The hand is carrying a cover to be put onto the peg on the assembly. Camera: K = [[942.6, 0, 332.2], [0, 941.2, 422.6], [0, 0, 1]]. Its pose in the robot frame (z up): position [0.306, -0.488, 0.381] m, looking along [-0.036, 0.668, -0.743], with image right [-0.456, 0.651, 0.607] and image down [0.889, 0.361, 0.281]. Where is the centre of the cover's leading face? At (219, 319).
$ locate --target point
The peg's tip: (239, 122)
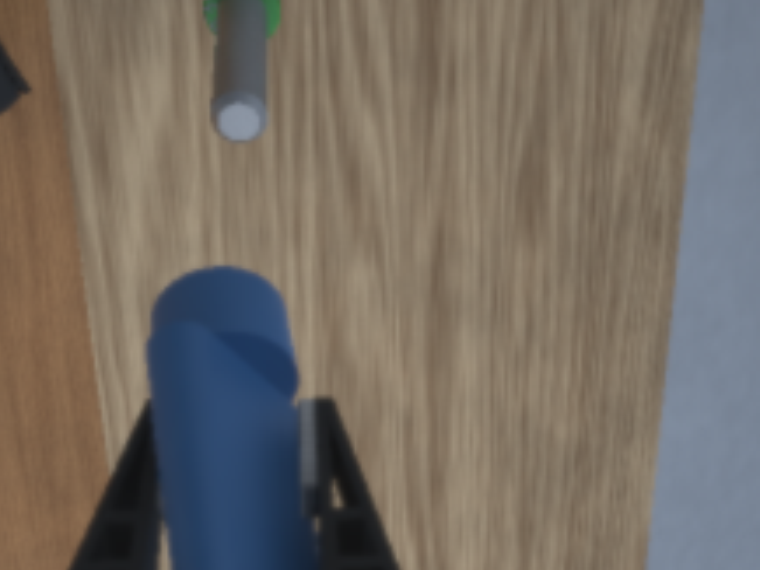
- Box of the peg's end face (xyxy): [218, 103, 259, 140]
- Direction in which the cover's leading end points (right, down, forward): [-0.16, -0.73, 0.67]
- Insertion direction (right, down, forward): [-0.05, -0.76, 0.65]
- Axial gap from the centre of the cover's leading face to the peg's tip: 70 mm
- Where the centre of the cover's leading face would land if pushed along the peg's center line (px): (228, 102)
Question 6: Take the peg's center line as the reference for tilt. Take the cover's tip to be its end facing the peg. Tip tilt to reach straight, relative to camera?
3° toward the camera.
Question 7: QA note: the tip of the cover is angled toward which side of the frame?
Left
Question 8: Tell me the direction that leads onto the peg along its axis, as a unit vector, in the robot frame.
[-0.68, 0.13, -0.72]
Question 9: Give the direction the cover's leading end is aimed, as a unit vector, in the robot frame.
[-0.60, 0.08, -0.80]
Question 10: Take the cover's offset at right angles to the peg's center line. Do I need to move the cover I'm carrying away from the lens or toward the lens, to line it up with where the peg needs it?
I need to move it away from the lens.
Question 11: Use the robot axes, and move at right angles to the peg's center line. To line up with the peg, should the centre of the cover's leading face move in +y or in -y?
+y
